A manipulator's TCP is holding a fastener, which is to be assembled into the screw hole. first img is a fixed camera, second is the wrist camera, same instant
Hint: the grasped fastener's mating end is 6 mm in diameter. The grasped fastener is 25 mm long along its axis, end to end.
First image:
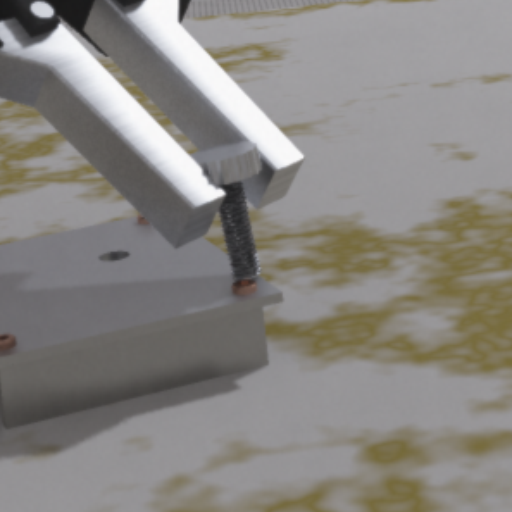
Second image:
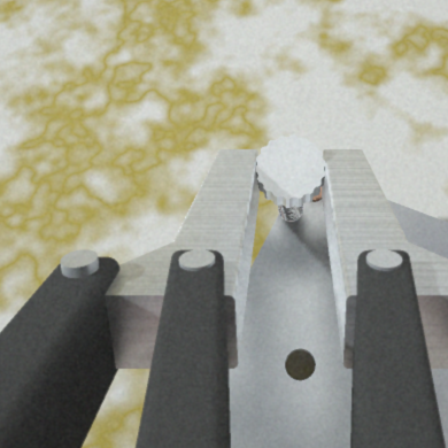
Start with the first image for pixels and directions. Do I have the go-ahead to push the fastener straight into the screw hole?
Not yet. Swing the fastener's top 6° to the right, pivoting on its tip. Move the fastener 25.8 mm to the left and 25.2 mm further from the camera. Then slide it straight in.
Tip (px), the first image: [247, 275]
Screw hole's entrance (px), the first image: [114, 256]
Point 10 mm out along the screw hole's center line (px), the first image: [108, 209]
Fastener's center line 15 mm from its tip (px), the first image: [231, 201]
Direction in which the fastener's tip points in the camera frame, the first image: [0.20, 0.97, 0.12]
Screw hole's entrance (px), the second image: [300, 364]
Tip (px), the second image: [290, 210]
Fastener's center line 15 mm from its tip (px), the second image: [290, 185]
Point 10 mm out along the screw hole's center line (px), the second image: [298, 354]
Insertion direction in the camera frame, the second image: [0.05, 0.49, 0.87]
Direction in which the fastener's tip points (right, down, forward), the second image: [0.00, 0.41, 0.91]
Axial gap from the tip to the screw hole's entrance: 0.4 mm
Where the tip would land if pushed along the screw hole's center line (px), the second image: [290, 211]
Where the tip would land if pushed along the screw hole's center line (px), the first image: [247, 277]
